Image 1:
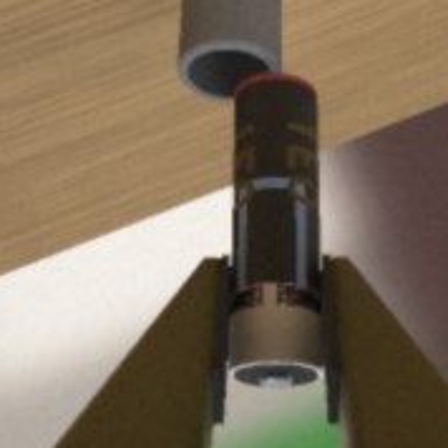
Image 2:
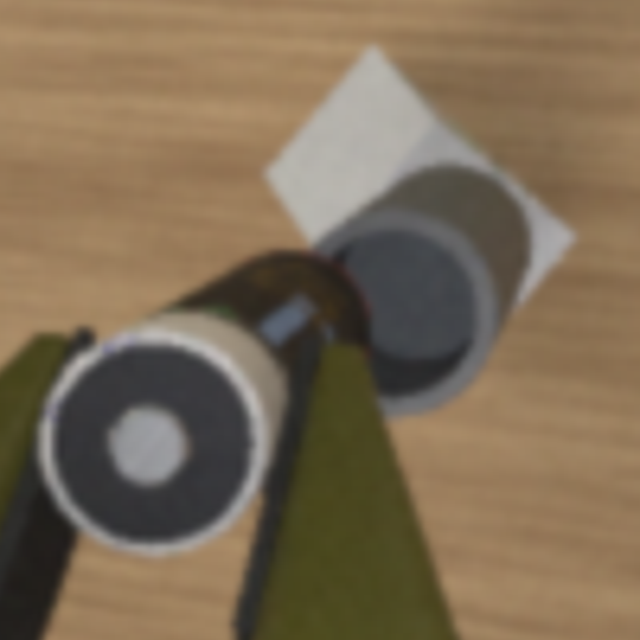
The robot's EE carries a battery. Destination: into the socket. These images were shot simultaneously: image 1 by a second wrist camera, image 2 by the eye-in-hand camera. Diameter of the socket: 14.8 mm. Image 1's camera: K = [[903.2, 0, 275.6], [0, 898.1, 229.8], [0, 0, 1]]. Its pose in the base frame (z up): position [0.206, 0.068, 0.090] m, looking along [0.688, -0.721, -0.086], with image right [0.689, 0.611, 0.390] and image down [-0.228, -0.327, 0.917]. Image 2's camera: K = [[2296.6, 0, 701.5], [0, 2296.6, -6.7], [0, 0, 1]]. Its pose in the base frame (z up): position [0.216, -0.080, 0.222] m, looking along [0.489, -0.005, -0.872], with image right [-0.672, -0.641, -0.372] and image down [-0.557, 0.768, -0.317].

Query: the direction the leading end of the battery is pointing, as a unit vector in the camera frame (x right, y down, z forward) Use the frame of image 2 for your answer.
[-0.01, 0.01, 1.00]
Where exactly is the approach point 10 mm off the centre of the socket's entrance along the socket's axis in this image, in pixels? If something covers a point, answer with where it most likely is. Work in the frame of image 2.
(378, 331)
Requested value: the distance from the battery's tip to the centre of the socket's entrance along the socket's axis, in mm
5 mm
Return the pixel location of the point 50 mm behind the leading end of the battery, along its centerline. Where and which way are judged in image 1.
(276, 376)
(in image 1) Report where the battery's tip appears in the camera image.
(276, 94)
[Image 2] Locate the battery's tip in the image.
(289, 332)
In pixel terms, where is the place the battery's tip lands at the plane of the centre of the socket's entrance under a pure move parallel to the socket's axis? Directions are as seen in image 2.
(298, 323)
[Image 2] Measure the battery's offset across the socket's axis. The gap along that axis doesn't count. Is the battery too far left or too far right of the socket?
left
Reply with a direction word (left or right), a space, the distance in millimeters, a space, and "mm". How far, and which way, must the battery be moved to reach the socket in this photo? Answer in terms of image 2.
right 8 mm
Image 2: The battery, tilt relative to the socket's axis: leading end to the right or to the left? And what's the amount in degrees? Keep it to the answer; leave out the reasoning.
right, 0.4°
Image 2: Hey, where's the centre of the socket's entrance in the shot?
(393, 314)
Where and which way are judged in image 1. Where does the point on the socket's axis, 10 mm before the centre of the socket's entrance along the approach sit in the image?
(227, 123)
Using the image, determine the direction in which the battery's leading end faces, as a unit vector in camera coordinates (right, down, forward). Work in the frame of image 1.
[0.00, -0.91, 0.41]
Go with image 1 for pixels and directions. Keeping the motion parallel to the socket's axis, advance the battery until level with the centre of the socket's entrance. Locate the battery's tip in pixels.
(276, 71)
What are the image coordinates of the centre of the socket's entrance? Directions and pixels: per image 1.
(229, 74)
